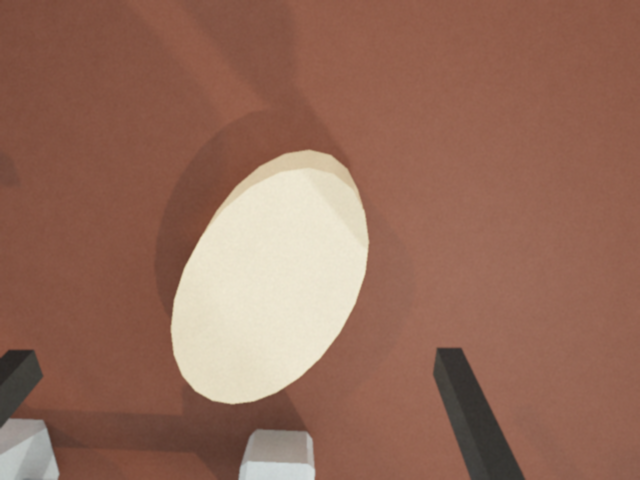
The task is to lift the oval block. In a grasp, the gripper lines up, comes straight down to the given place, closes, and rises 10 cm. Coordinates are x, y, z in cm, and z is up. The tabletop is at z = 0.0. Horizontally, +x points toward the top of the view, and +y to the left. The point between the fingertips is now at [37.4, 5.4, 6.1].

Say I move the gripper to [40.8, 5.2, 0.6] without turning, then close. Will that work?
No.

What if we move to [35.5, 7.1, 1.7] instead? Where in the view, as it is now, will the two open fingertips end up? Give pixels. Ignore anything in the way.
[78, 323] and [356, 322]

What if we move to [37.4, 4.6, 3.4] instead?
[114, 305] and [438, 304]

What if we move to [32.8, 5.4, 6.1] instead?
[81, 475] and [417, 472]

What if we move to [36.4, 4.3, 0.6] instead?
[157, 289] and [424, 288]

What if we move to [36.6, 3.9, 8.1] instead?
[64, 445] and [511, 442]

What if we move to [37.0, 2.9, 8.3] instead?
[99, 437] and [560, 434]
